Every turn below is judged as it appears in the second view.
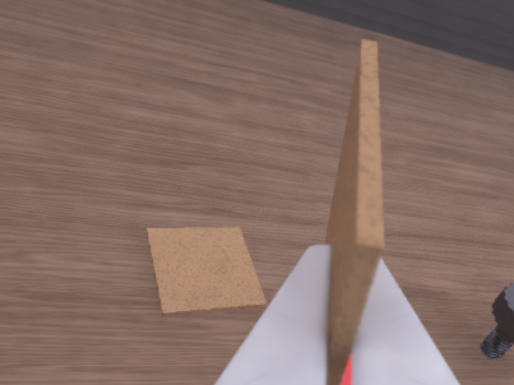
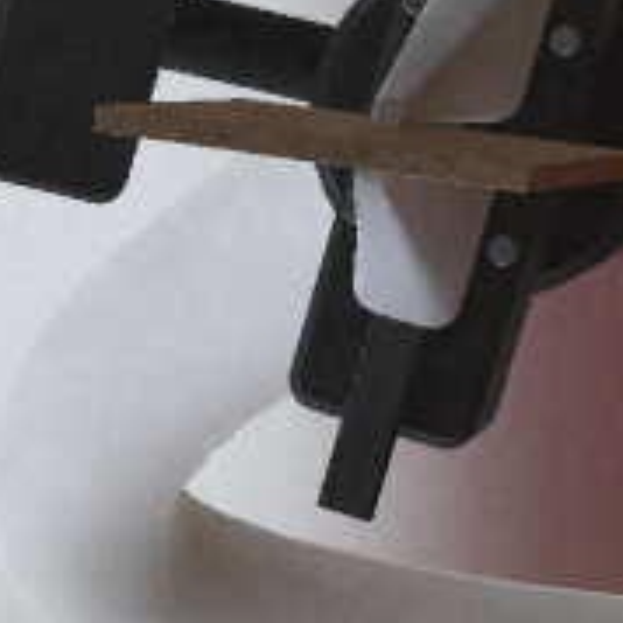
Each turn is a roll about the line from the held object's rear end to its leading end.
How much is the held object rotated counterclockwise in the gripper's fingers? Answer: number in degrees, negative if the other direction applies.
8

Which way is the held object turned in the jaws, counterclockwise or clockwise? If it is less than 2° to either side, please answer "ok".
Counterclockwise
